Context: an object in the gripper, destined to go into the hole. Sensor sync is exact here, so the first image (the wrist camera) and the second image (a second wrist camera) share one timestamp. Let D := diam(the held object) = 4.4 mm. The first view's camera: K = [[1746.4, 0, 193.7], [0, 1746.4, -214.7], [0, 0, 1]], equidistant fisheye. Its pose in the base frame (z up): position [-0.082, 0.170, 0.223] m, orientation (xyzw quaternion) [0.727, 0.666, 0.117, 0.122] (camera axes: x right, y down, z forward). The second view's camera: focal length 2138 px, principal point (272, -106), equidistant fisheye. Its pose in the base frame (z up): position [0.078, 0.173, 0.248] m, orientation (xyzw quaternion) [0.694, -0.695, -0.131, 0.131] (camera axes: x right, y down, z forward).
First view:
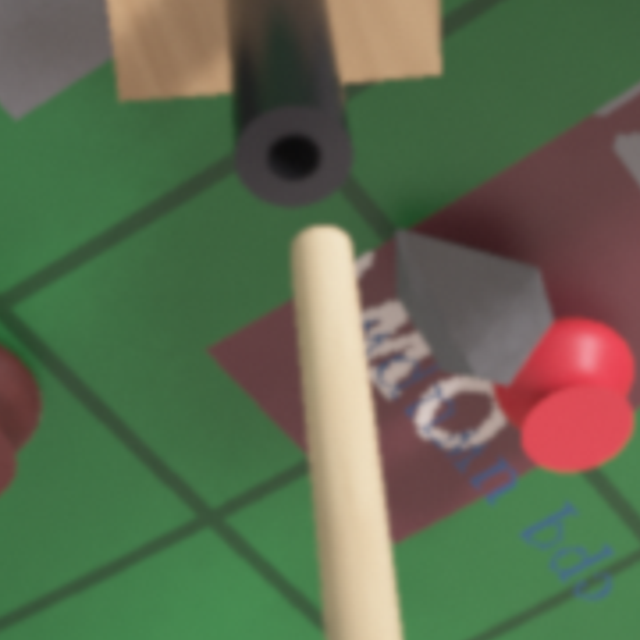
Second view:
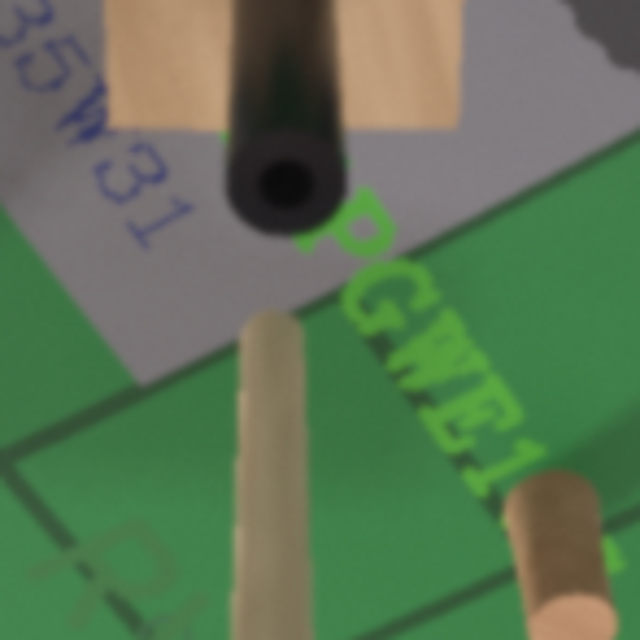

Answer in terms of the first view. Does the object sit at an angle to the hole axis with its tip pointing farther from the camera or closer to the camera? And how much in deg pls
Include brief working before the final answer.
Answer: If it were straight, the object would be seen about 35° from end-on
It's seen about 44° from end-on
Its tail end leans 44 - 35 = 9° farther from the camera, so its tip points closer to the camera
Answer: 9° closer

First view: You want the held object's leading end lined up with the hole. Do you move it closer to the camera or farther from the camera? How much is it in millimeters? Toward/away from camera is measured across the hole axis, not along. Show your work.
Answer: The first view: tip at (320, 248), hole at (293, 157)
The second view: tip at (272, 337), hole at (286, 184)
Let g be the gap along the axis, d the offset away from the first view's camera, and s the offset to the right in the first view
s ≈ 1.2 mm
In the first view it looks 6.9 mm out along the axis: 0.53 g + 0.85 d - 0.01 s = 6.9
In the second view it looks 11.1 mm out along the axis: 0.49 g - 0.87 d + 0.03 s = 11.1
Solving: g = 17.6 mm, d = -2.8 mm
Answer: 2.8 mm farther
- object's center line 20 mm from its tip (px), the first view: (344, 458)
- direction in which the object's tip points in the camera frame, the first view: [-0.02, -0.48, 0.88]
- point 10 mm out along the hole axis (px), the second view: (287, 249)
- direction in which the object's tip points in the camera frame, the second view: [0.00, -0.21, 0.98]
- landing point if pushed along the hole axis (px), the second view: (272, 216)
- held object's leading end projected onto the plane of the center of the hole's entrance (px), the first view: (305, 126)
